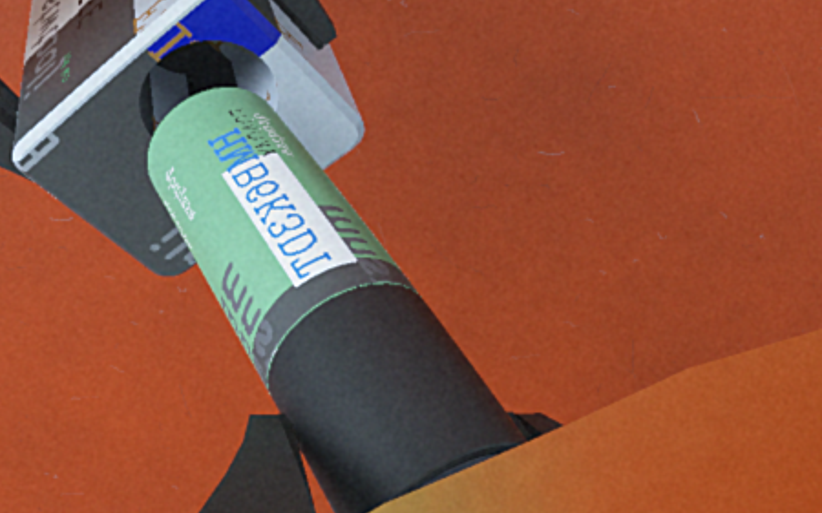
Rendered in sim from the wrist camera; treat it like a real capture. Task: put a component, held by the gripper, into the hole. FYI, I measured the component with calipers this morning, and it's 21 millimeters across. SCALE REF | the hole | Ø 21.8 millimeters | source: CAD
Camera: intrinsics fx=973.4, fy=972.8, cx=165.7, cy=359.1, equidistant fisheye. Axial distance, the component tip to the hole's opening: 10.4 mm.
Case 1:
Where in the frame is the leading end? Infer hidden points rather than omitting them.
(214, 148)
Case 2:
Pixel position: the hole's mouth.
(209, 101)
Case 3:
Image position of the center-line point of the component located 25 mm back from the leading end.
(281, 248)
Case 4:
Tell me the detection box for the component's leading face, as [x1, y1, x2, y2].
[147, 86, 279, 206]
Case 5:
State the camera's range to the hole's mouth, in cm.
15.3 cm
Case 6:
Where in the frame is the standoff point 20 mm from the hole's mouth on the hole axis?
(222, 174)
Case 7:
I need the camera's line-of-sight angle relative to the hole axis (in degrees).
31
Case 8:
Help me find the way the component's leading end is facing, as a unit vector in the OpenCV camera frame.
[-0.31, -0.67, 0.67]
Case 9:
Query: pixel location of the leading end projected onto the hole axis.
(215, 137)
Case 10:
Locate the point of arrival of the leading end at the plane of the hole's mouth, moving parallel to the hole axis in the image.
(207, 112)
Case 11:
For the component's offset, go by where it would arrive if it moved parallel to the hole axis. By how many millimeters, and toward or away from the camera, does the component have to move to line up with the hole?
2 mm toward the camera.
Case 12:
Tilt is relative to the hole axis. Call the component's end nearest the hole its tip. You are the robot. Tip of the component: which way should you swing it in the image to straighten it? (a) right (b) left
a
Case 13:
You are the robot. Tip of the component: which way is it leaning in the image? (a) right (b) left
b
